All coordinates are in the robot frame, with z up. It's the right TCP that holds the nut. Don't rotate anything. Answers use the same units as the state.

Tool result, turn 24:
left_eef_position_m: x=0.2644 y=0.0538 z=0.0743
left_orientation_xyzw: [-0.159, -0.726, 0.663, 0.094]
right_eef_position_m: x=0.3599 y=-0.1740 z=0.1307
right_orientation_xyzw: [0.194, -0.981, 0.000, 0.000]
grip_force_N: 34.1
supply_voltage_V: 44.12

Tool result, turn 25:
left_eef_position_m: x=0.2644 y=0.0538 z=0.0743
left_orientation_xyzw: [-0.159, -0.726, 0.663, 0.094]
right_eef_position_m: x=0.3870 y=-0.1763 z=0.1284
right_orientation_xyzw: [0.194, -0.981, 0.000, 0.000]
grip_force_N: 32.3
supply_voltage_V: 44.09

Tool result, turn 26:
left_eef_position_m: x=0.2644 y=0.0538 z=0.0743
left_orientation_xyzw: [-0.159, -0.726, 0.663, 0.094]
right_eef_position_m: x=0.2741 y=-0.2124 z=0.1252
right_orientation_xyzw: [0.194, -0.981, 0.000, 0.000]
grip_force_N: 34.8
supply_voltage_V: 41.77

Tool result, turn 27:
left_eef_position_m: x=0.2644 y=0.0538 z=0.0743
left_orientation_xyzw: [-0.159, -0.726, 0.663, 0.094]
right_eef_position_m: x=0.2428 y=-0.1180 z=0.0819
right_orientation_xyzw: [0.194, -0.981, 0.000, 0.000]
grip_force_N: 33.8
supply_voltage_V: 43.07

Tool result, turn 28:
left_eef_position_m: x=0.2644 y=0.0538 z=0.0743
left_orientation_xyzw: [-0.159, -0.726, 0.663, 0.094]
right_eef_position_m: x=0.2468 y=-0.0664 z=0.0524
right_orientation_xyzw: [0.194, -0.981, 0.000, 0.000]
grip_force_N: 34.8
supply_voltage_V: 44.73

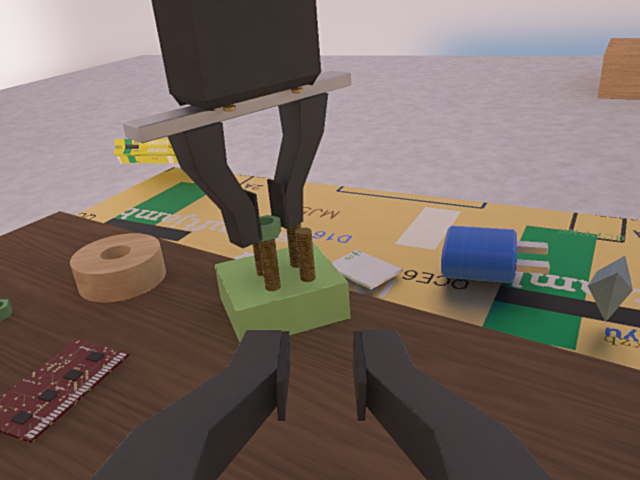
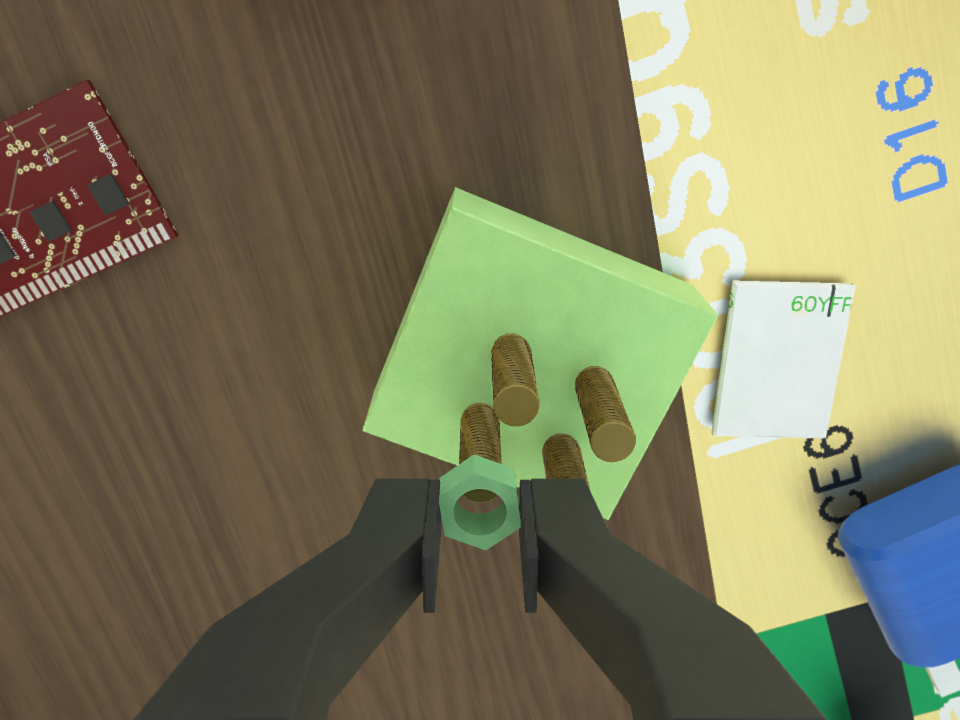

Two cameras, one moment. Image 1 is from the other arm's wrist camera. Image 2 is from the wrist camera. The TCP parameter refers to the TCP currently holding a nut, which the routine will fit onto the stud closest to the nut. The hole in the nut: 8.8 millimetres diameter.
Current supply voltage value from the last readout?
44.73 V
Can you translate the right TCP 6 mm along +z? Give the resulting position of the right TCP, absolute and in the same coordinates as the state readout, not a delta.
x=0.2468 y=-0.0664 z=0.0584
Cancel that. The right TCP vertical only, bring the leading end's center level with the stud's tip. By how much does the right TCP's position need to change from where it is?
x=0.0000 y=0.0000 z=-0.0023
